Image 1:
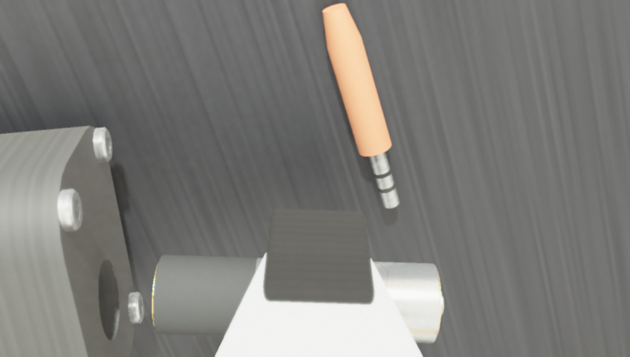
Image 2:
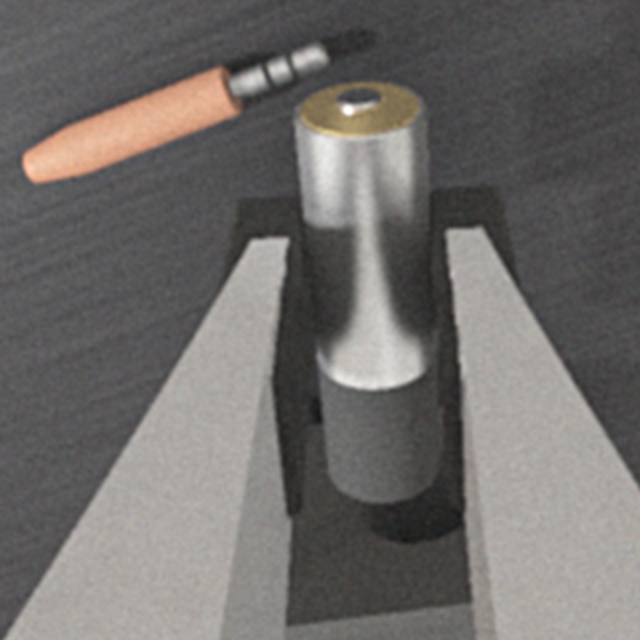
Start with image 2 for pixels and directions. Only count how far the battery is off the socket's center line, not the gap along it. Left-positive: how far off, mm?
3 mm
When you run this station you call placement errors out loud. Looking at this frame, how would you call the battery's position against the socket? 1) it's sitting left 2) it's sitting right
1
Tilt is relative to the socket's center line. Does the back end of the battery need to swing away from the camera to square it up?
Yes
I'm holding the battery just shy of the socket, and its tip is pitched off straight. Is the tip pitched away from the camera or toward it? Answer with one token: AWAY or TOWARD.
AWAY
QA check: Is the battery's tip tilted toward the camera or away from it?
The tip is tilted 5° away from the camera.
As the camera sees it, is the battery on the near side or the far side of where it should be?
the near side
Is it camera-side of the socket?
Yes.
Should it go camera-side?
No.
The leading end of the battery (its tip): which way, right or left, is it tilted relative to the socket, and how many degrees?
Left, 6°
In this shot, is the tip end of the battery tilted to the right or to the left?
It's tilted to the left.
